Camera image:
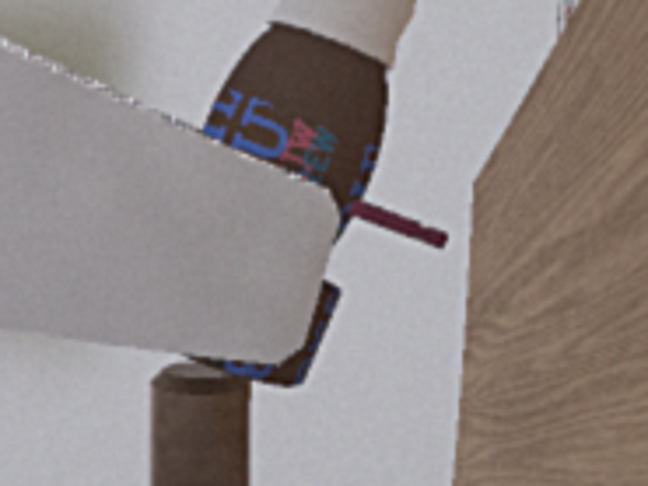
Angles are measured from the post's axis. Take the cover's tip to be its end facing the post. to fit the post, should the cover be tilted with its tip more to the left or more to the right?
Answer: right
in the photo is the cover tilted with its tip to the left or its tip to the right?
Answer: left
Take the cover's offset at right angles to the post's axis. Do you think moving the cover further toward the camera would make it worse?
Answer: Yes
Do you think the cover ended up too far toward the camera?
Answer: Yes
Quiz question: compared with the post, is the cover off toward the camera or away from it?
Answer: Toward it
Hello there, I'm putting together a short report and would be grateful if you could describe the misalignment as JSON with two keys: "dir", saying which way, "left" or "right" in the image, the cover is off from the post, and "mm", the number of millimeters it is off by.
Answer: {"dir": "right", "mm": 0.6}
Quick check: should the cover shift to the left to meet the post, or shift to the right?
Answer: It should shift to the left.
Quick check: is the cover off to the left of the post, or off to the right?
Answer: It's off to the right.
